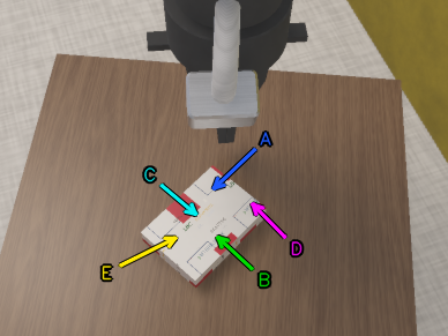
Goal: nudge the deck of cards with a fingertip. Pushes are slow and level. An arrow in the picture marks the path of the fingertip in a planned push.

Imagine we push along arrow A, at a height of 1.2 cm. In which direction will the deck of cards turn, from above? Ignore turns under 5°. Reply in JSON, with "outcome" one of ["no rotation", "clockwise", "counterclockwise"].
{"outcome": "counterclockwise"}
